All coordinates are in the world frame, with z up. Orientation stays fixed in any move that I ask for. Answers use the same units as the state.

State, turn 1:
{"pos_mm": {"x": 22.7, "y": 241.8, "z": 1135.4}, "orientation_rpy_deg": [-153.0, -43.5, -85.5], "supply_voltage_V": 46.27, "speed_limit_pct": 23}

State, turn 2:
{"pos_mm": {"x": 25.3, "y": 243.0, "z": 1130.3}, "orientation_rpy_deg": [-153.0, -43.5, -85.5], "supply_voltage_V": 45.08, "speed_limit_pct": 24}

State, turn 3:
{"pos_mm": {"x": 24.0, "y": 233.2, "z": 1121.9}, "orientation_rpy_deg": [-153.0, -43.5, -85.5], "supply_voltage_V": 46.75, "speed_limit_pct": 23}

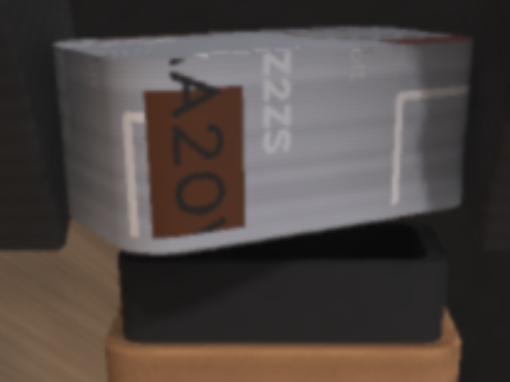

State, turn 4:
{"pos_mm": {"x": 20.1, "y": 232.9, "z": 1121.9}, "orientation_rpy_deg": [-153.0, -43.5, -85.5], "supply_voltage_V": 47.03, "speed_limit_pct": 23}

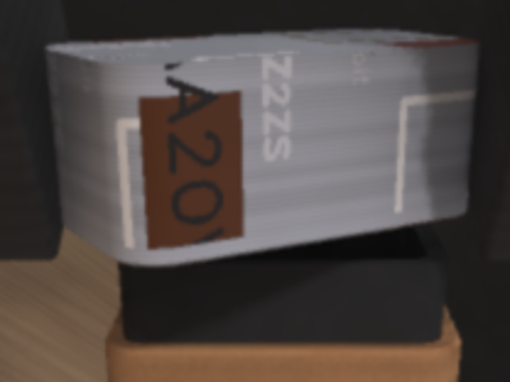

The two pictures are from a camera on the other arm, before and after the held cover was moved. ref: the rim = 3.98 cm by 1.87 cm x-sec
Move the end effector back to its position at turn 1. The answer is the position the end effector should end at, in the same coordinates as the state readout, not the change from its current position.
{"x": 22.7, "y": 241.8, "z": 1135.4}
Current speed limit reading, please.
23%
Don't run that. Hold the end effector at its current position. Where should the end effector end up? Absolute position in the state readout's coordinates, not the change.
{"x": 20.1, "y": 232.9, "z": 1121.9}
